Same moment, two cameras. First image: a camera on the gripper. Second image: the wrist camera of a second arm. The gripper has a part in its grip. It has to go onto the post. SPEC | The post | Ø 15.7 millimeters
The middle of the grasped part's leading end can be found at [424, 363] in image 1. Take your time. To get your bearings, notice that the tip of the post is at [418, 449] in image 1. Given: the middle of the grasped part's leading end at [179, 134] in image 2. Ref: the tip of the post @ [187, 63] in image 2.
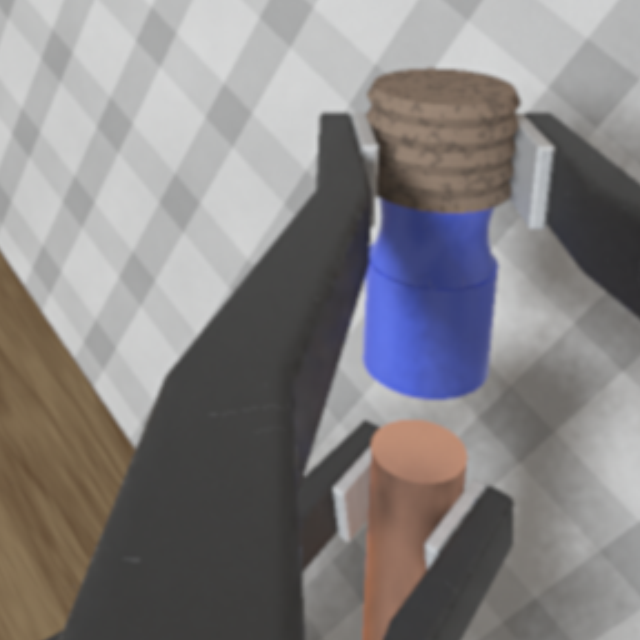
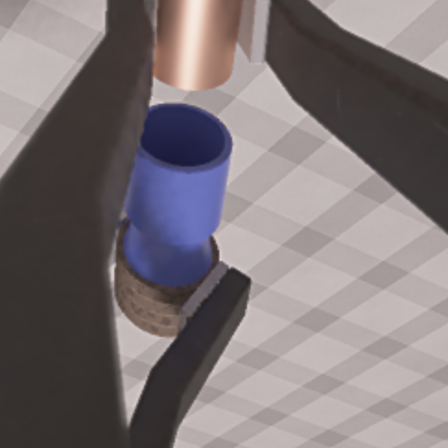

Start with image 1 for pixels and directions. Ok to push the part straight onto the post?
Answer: Yes. It's lined up and straight, so guide it straight on.
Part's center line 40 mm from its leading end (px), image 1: [440, 125]
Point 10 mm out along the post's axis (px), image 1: [422, 398]
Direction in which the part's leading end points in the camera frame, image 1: [0.01, 0.95, 0.31]
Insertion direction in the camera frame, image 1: [0.01, 0.95, 0.31]
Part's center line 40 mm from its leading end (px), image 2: [164, 277]
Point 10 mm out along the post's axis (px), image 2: [183, 107]
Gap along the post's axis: 16.6 mm
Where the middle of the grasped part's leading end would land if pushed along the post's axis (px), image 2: [187, 63]
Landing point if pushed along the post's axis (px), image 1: [418, 449]
